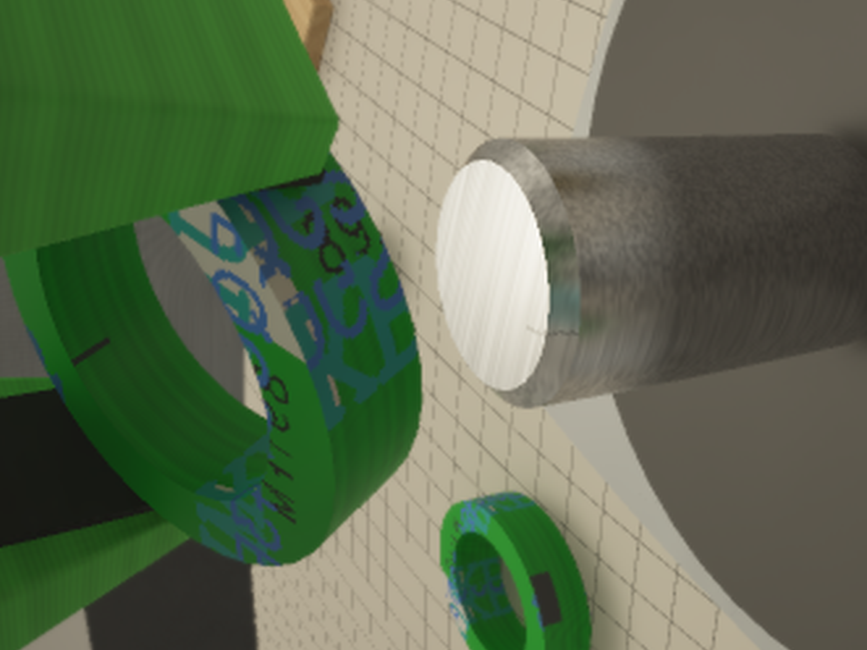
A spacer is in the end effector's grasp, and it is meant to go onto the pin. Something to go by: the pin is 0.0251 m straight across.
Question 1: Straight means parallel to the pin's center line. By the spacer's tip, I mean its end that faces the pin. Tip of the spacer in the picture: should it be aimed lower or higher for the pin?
lower
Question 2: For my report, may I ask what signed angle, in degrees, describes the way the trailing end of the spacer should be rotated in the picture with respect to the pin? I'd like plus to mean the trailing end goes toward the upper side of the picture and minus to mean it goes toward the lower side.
+23°
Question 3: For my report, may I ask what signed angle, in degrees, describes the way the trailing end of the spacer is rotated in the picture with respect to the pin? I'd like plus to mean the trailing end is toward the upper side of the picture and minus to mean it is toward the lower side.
-23°
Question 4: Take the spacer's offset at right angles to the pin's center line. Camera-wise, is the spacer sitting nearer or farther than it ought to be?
nearer
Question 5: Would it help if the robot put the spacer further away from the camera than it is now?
Yes
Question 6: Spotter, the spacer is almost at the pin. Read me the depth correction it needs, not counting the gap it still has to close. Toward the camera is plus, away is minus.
-6.9 mm
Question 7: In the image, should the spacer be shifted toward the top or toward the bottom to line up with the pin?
Toward the bottom
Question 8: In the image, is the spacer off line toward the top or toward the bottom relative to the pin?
Toward the top
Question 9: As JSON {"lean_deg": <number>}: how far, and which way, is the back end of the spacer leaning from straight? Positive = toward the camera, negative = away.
{"lean_deg": 20}
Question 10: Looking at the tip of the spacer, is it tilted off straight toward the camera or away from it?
Away
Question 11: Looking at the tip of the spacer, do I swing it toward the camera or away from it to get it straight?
Toward
